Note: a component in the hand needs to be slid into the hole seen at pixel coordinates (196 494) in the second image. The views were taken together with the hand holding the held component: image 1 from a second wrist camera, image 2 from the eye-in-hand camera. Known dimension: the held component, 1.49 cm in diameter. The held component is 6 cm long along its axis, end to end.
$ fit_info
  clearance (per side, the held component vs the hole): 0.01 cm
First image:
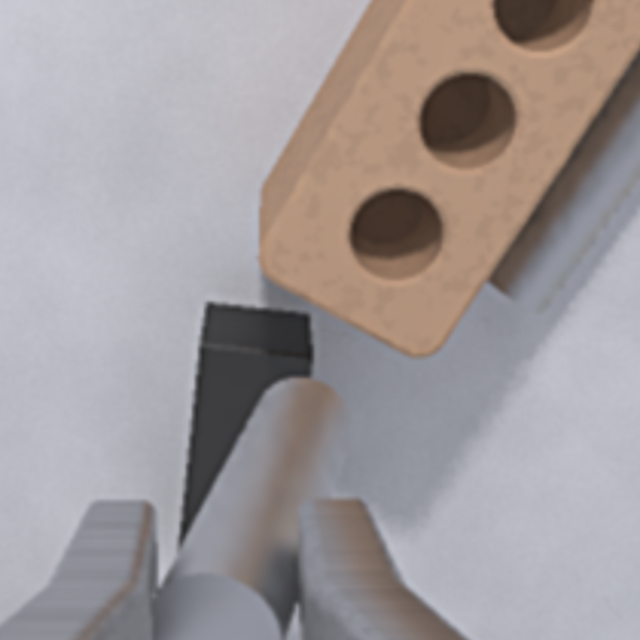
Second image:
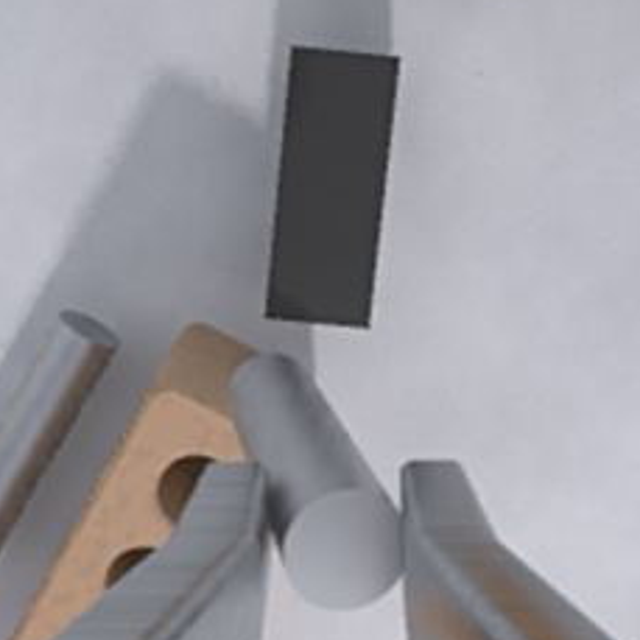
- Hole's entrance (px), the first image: (397, 236)
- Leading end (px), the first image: (303, 423)
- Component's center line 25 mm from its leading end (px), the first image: (273, 494)
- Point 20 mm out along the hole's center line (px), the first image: (411, 269)
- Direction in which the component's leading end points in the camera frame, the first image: [0.24, -0.27, 0.93]
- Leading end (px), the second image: (271, 396)
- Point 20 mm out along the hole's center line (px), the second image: (183, 539)
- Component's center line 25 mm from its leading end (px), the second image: (296, 447)
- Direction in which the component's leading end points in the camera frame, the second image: [-0.18, -0.18, 0.97]
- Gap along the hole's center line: 18.6 mm
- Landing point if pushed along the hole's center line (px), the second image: (275, 365)
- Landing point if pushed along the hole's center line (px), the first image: (300, 380)
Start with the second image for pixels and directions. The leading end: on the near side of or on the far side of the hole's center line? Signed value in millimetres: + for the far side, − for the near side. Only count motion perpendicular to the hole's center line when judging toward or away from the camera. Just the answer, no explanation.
-27.5
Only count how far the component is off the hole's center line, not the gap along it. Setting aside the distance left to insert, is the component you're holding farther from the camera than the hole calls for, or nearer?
Nearer
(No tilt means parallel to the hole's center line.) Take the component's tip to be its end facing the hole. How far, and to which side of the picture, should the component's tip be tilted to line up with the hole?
11° to the right
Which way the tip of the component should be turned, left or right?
It should be turned to the right.
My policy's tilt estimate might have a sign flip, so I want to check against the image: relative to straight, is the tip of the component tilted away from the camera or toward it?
The tip is tilted away from the camera.
